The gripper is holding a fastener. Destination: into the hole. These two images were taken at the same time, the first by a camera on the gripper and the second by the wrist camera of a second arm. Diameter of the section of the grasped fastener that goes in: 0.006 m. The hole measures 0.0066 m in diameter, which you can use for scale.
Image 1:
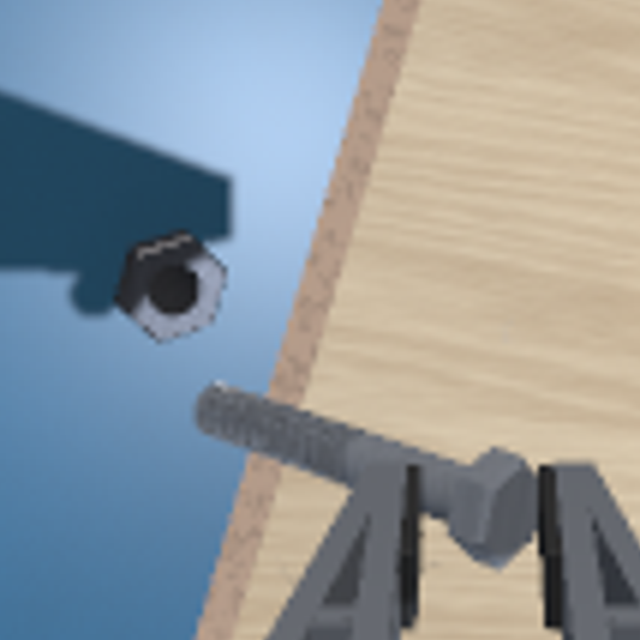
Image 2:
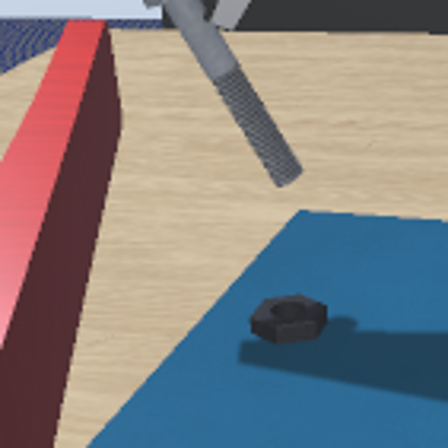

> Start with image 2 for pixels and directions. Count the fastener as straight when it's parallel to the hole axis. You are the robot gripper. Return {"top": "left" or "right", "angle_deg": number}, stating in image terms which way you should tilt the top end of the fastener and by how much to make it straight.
{"top": "right", "angle_deg": 27}

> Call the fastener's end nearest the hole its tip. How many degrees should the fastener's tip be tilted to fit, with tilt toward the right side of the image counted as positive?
-27°

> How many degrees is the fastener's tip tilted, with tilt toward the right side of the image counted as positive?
27°

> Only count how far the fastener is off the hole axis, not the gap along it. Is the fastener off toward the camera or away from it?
away

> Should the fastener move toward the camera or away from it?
toward

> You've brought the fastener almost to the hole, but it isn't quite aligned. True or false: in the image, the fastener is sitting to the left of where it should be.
False

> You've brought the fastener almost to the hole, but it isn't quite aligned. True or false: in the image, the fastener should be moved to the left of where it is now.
True

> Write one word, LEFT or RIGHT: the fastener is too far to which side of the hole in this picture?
RIGHT
